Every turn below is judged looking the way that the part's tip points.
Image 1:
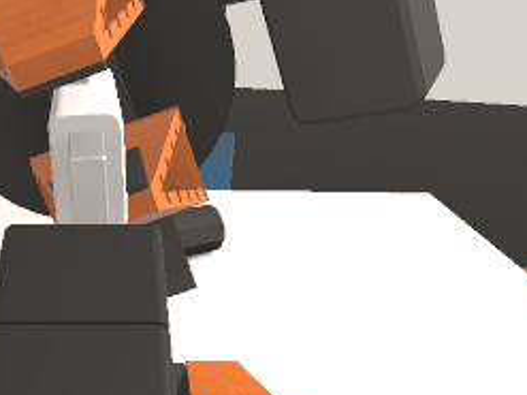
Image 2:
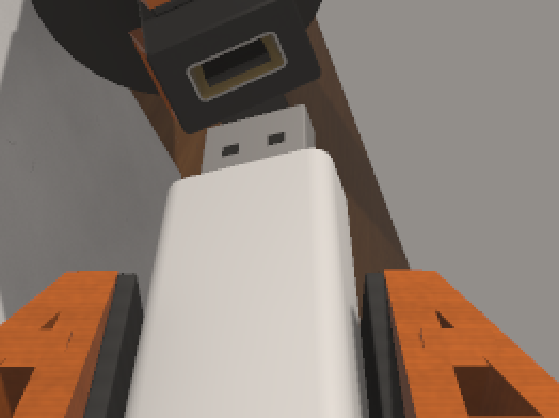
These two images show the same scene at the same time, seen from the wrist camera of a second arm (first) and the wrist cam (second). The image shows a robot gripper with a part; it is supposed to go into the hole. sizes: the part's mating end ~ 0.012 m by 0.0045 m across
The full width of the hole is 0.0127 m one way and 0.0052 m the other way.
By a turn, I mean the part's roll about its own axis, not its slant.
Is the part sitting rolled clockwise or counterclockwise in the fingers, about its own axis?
counterclockwise
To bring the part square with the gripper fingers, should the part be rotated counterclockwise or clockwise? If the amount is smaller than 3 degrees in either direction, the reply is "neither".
clockwise
